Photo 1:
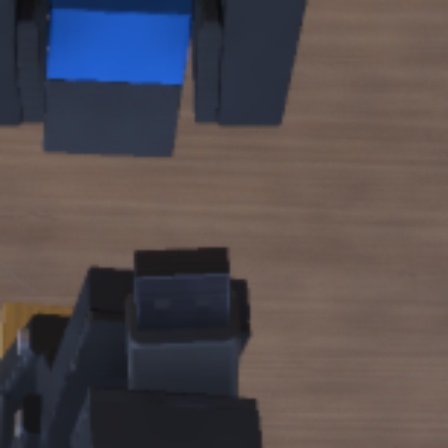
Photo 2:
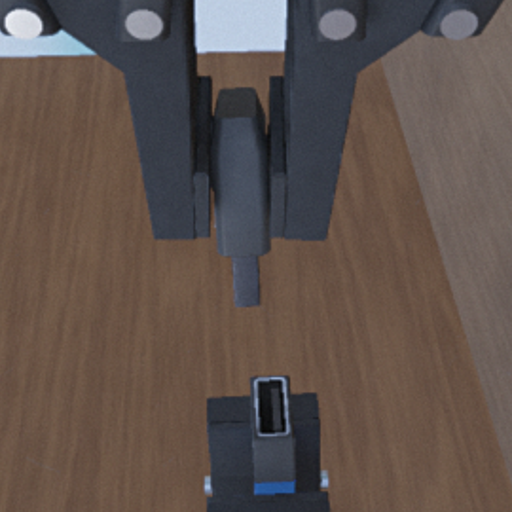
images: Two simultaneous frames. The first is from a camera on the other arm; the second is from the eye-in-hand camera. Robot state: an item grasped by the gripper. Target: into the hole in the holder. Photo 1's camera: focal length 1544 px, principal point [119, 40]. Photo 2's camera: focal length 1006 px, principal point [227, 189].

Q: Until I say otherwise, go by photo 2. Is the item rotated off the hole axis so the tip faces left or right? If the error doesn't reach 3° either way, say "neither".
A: neither
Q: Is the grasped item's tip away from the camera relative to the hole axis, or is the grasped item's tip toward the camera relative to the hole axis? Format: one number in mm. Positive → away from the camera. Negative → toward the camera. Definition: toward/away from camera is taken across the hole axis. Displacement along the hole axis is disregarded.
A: +10.6
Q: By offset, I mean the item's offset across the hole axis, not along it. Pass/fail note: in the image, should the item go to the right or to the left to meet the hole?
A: To the right
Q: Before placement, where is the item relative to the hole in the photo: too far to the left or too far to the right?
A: It's too far to the left.
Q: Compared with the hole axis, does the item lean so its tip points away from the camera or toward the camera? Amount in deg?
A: toward, 6°
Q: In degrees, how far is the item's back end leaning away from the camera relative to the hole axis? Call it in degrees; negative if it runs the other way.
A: +6
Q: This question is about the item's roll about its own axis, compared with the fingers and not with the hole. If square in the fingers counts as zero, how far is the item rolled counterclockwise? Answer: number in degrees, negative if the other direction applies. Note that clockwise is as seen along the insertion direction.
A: 0
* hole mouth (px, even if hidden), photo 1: [107, 132]
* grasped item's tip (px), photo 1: [181, 262]
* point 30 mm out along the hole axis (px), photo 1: [93, 279]
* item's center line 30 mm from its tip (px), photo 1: [182, 387]
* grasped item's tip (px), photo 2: [247, 286]
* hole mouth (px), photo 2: [271, 406]
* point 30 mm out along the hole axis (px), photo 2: [266, 291]
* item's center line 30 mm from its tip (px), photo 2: [239, 143]
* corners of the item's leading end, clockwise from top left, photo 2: [235, 265], [260, 265], [260, 307], [234, 308]
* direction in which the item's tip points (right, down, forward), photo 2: [0.06, 0.83, 0.55]
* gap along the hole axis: 21.0 mm
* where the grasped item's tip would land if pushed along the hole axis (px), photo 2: [252, 362]
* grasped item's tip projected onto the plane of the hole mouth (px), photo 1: [199, 157]
